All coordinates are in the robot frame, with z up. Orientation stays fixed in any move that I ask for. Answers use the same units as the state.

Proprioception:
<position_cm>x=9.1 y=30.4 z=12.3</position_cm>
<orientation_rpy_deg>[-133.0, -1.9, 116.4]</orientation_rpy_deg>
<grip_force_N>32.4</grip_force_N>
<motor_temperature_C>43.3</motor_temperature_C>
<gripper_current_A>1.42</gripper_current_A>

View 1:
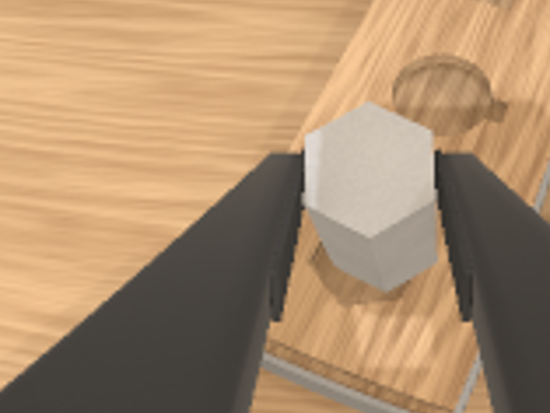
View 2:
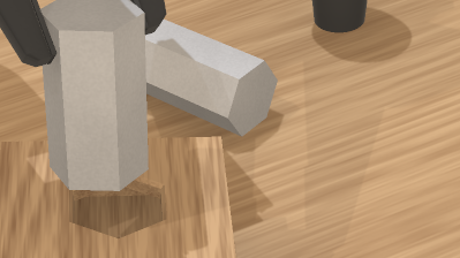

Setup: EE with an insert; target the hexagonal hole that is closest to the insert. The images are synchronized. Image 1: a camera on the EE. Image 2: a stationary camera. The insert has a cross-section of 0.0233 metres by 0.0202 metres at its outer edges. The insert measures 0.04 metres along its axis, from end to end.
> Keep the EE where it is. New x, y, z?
x=9.1 y=30.4 z=12.3
